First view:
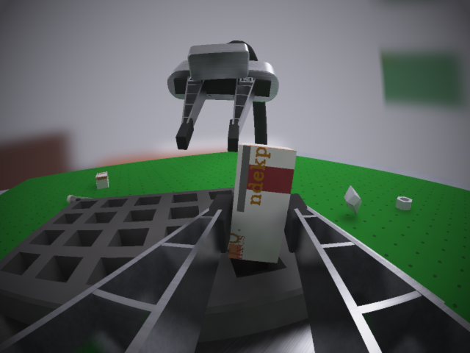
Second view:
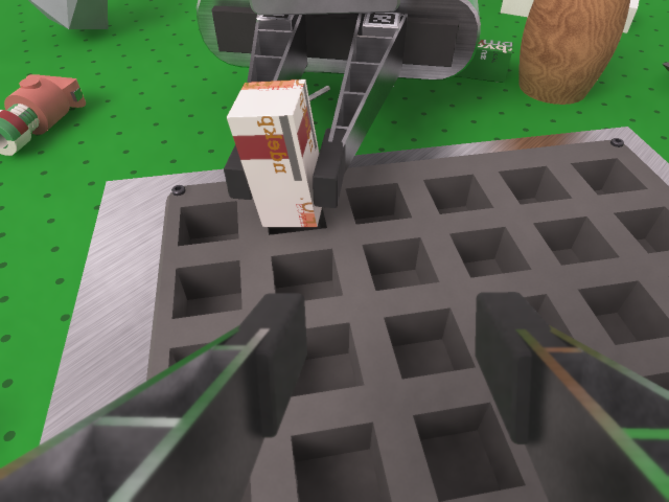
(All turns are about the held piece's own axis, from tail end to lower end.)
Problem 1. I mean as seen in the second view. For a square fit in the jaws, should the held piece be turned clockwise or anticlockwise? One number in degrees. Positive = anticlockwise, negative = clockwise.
0
